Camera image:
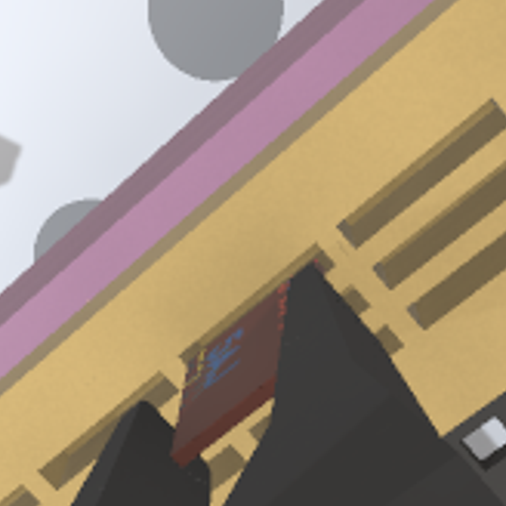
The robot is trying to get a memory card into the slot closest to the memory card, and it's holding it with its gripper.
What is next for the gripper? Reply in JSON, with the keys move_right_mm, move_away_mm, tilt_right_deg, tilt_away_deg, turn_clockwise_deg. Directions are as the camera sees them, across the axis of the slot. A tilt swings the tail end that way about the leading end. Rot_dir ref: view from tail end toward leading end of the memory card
{"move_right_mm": 0.0, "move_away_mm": 0.0, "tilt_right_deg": 0, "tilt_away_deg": 0, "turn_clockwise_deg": 0}
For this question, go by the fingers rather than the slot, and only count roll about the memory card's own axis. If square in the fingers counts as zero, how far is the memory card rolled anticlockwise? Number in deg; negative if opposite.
0.0
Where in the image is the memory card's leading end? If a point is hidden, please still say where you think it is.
(254, 316)
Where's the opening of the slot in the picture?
(255, 311)
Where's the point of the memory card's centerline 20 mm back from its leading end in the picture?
(252, 367)
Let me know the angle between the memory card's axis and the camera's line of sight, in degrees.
19.1
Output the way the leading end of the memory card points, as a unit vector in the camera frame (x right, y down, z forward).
[0.06, -0.44, 0.89]
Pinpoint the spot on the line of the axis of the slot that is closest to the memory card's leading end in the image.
(254, 316)
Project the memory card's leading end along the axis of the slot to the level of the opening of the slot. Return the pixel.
(255, 311)
